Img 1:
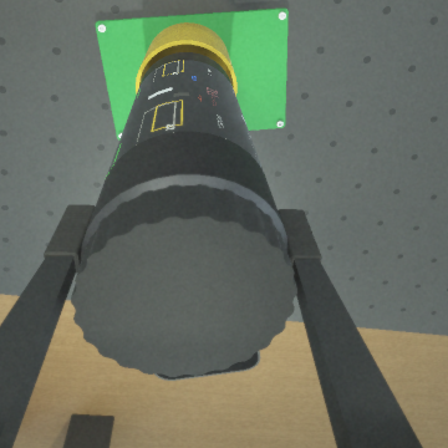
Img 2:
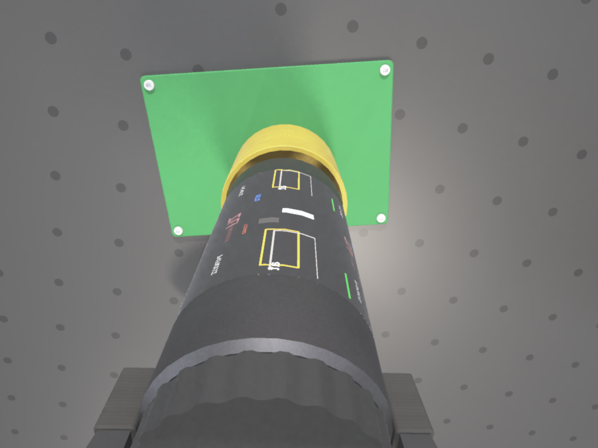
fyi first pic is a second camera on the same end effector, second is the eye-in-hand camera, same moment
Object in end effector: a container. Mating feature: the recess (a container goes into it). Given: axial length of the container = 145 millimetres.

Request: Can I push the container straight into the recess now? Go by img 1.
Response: Yes. It's lined up and straight, so slide it straight in.

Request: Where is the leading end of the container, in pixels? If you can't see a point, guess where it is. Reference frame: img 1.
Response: (186, 96)

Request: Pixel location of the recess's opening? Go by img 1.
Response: (186, 89)

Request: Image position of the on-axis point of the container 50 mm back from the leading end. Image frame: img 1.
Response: (186, 132)

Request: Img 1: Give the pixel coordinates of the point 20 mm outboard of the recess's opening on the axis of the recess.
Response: (186, 102)

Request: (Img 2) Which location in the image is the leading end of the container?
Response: (284, 213)

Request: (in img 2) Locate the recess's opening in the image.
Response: (284, 207)

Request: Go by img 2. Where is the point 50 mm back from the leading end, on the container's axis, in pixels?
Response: (280, 262)

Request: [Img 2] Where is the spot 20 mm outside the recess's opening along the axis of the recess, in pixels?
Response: (284, 222)

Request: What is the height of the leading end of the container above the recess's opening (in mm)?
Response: 9.4 mm

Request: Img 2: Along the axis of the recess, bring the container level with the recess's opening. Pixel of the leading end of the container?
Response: (284, 206)

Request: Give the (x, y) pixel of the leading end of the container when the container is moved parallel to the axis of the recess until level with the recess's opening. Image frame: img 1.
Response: (186, 91)

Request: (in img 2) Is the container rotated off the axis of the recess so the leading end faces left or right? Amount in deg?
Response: right, 1 degree
